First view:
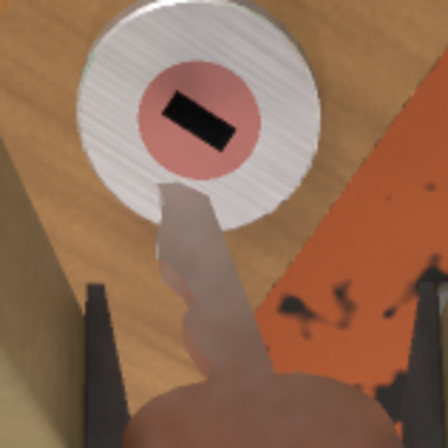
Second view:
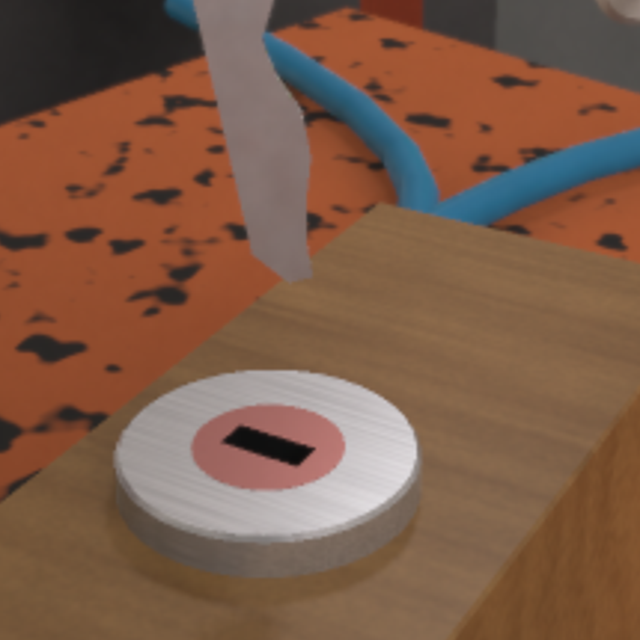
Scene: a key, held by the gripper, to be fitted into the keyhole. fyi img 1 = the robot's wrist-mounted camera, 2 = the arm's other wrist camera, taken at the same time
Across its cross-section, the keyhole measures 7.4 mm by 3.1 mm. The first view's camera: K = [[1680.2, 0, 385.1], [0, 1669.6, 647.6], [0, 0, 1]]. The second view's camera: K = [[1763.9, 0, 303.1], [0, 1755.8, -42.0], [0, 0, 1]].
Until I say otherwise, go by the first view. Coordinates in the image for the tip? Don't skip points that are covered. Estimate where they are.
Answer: (168, 193)
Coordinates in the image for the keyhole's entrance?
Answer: (199, 121)
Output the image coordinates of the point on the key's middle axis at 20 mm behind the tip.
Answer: (208, 307)
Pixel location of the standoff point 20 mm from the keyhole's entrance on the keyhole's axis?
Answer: (196, 198)
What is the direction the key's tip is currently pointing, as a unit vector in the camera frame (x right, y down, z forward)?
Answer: [-0.26, -0.69, 0.67]
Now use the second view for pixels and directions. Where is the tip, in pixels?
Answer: (300, 274)
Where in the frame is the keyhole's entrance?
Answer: (268, 445)
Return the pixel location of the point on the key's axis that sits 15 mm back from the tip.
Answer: (260, 100)
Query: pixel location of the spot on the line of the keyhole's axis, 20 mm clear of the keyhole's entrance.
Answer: (264, 225)
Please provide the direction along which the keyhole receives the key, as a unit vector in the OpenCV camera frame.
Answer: [0.01, 0.96, 0.29]
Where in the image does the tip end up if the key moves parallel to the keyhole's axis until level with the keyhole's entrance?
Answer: (301, 432)
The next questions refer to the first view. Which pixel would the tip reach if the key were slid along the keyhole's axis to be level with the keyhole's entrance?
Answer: (172, 138)
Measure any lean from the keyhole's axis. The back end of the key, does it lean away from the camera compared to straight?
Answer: Yes
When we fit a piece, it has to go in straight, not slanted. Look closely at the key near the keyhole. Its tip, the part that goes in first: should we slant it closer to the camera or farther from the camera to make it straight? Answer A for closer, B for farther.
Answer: B
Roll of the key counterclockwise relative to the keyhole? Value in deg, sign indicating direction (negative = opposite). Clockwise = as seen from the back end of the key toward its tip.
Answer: 34
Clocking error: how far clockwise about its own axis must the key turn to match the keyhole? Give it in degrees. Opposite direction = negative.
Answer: 34
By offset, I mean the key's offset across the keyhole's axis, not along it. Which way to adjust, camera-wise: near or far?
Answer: Near.
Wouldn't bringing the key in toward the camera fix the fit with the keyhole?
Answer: Yes
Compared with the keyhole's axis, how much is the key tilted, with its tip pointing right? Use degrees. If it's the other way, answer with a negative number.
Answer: -12
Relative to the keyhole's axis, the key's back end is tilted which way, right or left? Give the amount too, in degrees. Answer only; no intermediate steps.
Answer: Right, 12°
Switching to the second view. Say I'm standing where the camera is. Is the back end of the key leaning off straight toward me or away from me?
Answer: Away
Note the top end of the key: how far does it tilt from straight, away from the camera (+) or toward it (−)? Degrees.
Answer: 7°
